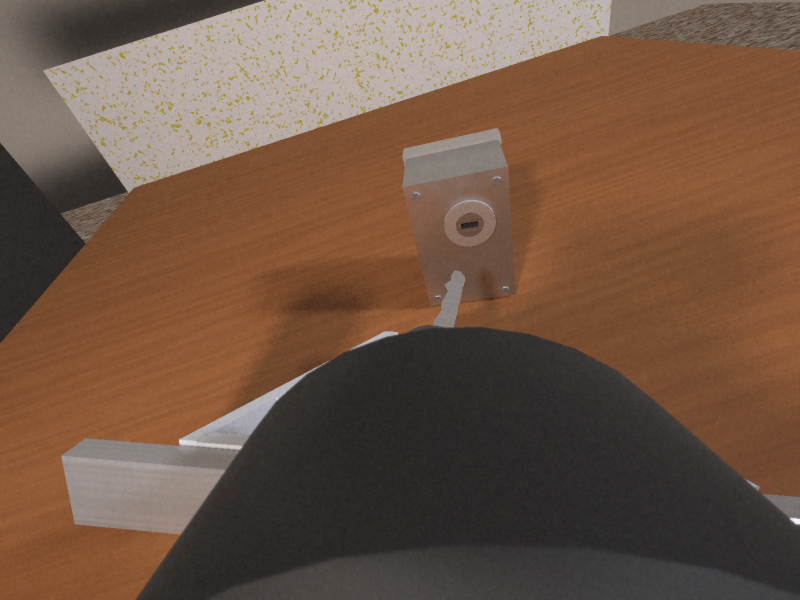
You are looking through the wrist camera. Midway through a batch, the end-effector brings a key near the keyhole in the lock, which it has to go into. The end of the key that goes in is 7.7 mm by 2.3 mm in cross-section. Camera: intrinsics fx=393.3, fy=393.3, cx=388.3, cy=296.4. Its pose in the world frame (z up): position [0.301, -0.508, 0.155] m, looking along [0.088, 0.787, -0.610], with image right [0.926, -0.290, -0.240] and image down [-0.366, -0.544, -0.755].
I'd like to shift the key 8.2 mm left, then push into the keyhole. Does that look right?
Not yet. That move goes the wrong way. Tilt the key's back end 13° right and 4° toward the camera, pivoting on its tip. Twist it 14° counterclockwise, as seen from its back end. Move the key 8.2 mm right. Then guide it straight in.

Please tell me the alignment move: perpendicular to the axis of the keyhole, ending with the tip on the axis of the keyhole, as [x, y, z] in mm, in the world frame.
[7.6, -3.1, -0.2]

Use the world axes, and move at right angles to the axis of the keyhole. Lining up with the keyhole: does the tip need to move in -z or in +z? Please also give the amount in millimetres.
-z, 0.2 mm

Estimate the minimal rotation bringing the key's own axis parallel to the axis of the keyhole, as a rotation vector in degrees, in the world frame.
[-4, 1, 13]
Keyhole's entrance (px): [469, 225]
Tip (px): [457, 272]
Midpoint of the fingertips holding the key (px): [435, 342]
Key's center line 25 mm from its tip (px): [446, 315]
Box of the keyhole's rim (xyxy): [460, 220, 478, 229]
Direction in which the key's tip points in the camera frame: [0.28, -0.70, 0.65]
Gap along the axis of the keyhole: 38.3 mm
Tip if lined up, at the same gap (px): [476, 270]
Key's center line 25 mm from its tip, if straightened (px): [460, 312]
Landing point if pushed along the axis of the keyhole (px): [453, 227]
